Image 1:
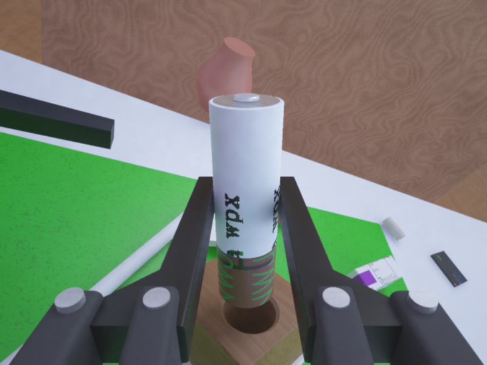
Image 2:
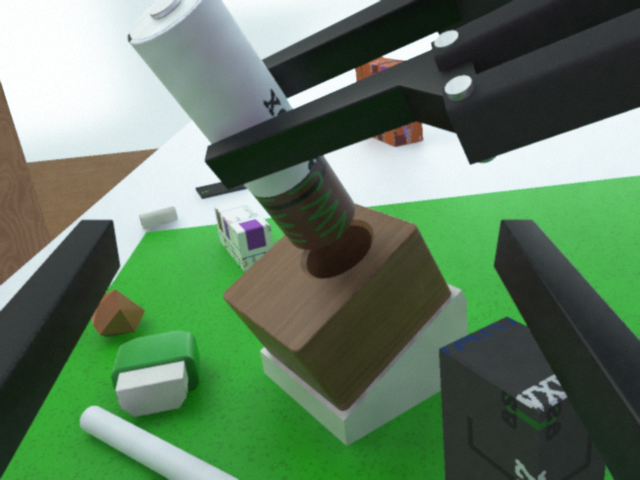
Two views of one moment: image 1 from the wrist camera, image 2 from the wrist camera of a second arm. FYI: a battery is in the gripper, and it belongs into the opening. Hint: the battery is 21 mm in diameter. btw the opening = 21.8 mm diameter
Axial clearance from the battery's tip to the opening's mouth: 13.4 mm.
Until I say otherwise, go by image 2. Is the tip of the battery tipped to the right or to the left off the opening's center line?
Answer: Right

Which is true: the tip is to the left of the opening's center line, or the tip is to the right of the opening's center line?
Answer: Right

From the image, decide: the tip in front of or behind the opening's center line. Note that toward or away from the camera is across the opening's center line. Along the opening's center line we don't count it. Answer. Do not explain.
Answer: In front

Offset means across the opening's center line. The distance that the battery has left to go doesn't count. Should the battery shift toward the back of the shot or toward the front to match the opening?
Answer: Toward the back

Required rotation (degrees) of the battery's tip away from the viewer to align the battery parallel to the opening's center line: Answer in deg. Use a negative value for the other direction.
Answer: -6.9

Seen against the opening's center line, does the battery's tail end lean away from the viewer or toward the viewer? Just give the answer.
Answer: Toward
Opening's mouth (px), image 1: (250, 308)
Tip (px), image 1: (246, 286)
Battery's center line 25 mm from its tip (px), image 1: (246, 232)
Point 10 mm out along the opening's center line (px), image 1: (253, 290)
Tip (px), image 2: (321, 220)
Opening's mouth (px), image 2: (336, 248)
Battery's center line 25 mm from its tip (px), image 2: (276, 159)
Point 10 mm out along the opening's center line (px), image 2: (321, 224)
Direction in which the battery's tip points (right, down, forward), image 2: [0.47, 0.61, 0.64]
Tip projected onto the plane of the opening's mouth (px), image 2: (342, 253)
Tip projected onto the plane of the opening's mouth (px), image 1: (242, 312)
